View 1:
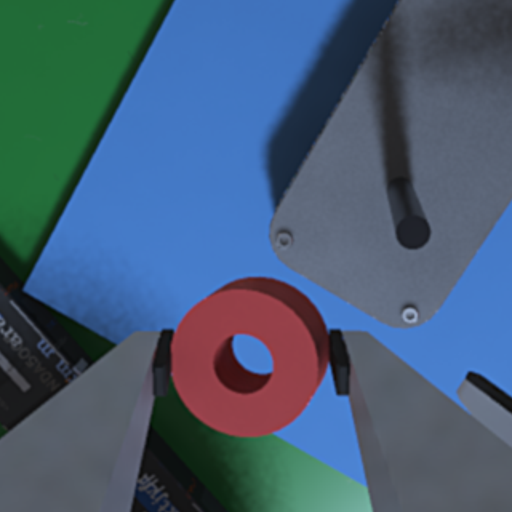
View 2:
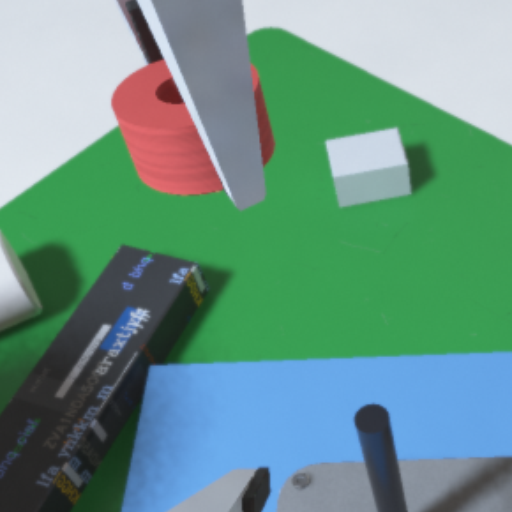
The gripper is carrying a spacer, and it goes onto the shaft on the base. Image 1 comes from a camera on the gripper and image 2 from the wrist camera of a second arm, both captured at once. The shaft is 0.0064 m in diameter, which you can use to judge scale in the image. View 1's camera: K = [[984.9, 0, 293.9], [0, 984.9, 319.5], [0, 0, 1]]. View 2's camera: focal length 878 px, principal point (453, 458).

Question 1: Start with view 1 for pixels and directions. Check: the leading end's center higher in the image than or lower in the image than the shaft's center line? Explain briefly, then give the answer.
Leading end at (260, 345), shaft at (413, 232)
Gap along the axis ≈ 45.9 mm
Pushed straight on, it lands at (283, 273)
Its miss has a component of 42.1 px toward the bottom of the picture
Scale that way ≈ 5.31 px/mm
Offset = 42.1 / 5.31 = 7.9 mm
Answer: lower

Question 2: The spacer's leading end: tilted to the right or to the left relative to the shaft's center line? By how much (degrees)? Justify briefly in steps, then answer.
Leading end at (260, 345)
10 mm back along its center line: (243, 364)
If it were straight, that would be at (253, 368)
The difference has a component of 10.5 px to the left
At about 7.55 px/mm, that's 10.5 / 7.55 = 1.4 mm
Its tail end leans asin(1.4 / 10) = 8° that way, so its leading end points to the right
Answer: right, 8 degrees

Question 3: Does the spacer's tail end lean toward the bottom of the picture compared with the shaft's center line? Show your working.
Leading end at (260, 345)
10 mm back along its center line: (243, 364)
If it were straight, that would be at (253, 368)
The difference has a component of 3.8 px toward the top of the picture
At about 7.2 px/mm, that's 3.8 / 7.2 = 0.5 mm
Its tail end leans asin(0.5 / 10) = 3° that way, so its leading end points toward the bottom of the picture
Answer: no

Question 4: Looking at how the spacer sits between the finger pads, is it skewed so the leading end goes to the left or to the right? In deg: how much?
right, 14 degrees

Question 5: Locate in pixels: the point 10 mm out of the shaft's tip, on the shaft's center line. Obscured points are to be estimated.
(416, 243)

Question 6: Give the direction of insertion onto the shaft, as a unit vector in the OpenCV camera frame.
[0.06, -0.27, 0.96]

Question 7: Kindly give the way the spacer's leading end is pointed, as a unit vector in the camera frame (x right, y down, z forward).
[0.20, -0.21, 0.96]

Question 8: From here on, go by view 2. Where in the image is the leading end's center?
(206, 155)

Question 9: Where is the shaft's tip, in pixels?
(371, 418)

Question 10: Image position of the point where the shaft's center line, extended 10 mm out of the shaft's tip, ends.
(364, 386)

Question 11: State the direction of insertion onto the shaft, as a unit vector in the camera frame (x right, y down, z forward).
[0.04, 0.51, 0.86]

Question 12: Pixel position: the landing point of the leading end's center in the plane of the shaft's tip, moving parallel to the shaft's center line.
(275, 349)

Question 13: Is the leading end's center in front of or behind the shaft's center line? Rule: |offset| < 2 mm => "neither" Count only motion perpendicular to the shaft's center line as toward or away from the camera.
behind
